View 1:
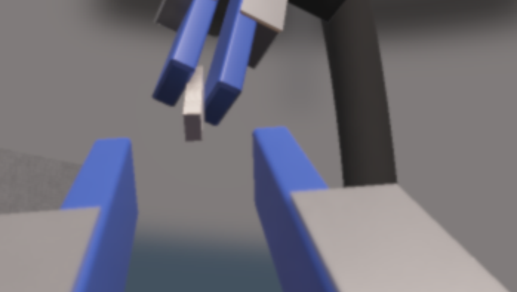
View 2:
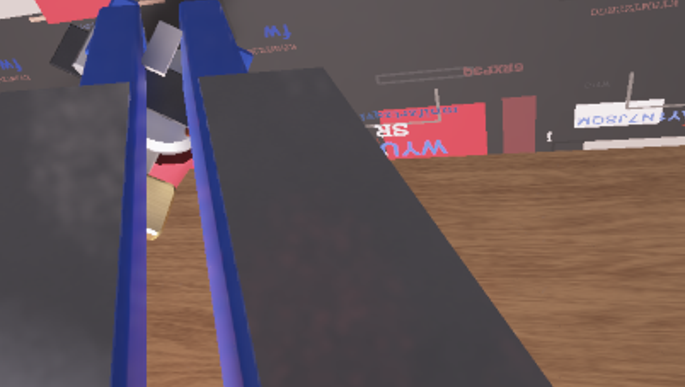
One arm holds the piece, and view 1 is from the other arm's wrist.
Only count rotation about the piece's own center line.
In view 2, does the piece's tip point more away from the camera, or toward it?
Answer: away

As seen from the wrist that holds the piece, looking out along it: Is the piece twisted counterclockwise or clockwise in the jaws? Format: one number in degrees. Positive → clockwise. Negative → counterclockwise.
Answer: +29.2

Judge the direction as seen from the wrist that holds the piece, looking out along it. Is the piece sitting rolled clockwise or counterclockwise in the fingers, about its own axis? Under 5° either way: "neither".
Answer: clockwise

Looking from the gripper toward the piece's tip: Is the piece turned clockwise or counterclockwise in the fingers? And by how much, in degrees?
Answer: 29.2° clockwise

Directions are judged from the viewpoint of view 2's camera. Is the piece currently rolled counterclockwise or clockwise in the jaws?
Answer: clockwise

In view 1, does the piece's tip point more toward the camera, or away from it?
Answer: toward
